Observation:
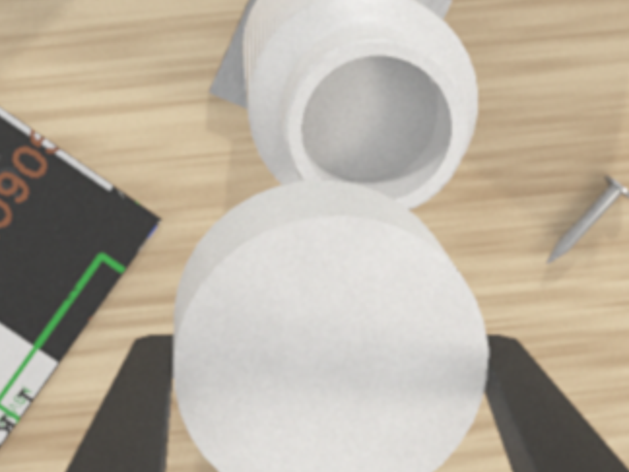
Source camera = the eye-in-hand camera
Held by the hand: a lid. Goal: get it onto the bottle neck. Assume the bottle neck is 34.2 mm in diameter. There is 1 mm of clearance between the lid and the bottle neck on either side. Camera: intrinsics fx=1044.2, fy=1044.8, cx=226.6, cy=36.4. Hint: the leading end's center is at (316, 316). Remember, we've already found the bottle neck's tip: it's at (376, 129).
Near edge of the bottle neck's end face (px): (348, 47)
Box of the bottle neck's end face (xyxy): [288, 42, 464, 214]
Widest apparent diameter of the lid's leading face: 284 px
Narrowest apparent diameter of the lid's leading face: 264 px
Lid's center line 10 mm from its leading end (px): (326, 349)
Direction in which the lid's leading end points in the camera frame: [-0.05, -0.16, 0.99]
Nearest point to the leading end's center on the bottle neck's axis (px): (427, 219)
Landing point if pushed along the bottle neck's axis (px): (293, 203)
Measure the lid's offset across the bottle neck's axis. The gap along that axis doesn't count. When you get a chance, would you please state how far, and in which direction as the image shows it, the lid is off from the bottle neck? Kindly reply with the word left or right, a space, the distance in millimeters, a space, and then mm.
left 19 mm
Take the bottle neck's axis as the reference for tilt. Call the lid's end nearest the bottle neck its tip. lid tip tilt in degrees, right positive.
-2.6
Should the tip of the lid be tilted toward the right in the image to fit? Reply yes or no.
yes
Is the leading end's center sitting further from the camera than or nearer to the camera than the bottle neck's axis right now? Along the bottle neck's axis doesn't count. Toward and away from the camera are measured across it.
Further
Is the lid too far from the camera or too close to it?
Too far from the camera, by 8 mm.
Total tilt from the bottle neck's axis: 2.8°
